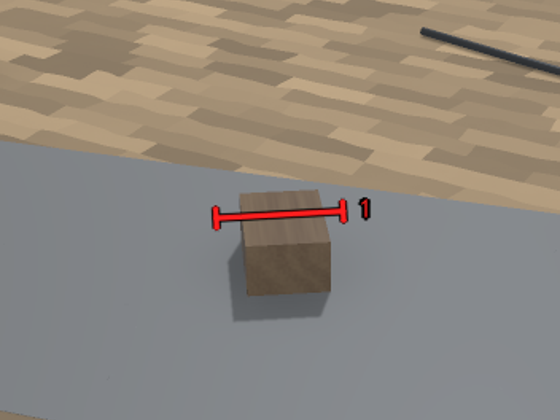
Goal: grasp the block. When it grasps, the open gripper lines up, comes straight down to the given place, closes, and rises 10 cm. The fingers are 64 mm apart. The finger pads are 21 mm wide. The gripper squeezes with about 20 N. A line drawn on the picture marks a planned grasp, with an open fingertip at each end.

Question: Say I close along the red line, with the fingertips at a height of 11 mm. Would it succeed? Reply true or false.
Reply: true
